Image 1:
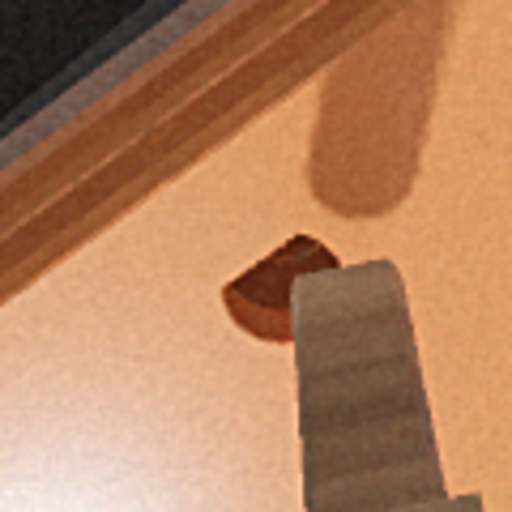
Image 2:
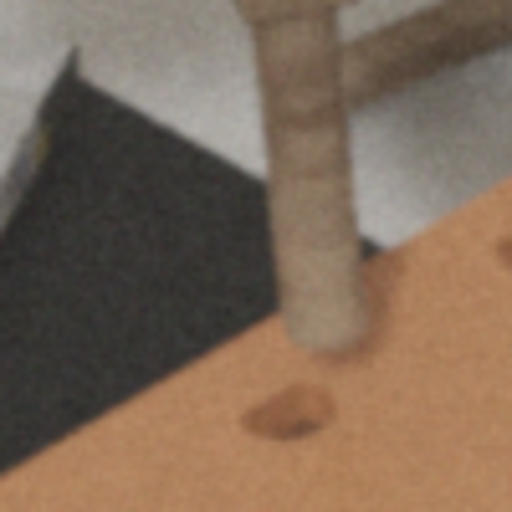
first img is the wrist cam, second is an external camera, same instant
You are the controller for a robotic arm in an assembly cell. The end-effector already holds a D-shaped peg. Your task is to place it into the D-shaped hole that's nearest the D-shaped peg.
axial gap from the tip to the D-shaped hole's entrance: 8 mm
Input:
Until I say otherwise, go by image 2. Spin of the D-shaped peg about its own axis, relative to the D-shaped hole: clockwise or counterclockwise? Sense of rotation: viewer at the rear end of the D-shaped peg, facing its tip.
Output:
clockwise
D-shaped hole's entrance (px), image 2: (288, 409)
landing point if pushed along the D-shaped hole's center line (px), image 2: (331, 385)
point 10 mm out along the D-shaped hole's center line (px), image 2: (280, 340)
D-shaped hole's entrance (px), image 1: (284, 288)
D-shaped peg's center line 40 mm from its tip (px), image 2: (294, 26)
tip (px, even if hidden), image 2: (326, 330)
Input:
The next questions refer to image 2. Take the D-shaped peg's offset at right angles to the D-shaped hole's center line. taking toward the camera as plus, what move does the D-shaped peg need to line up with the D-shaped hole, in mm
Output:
+3 mm
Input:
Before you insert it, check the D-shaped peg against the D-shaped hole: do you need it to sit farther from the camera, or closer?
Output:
Closer
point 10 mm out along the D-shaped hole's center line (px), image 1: (287, 344)
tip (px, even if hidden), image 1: (347, 292)
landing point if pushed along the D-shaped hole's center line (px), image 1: (342, 250)
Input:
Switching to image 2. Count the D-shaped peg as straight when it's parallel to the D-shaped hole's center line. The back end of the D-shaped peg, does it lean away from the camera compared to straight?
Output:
Yes
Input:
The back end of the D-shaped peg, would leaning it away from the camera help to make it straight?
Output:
No
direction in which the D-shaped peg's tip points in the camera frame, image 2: [0.10, 0.71, 0.70]
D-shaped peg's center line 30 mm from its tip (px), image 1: (372, 475)
